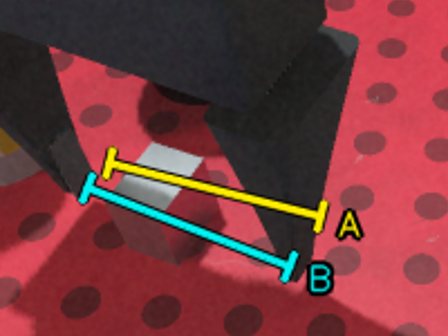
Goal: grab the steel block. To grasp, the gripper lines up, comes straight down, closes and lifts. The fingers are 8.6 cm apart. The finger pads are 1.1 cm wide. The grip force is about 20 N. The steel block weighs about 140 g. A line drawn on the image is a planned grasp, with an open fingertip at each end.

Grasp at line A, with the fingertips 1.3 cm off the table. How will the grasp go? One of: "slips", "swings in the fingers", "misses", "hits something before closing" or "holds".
holds
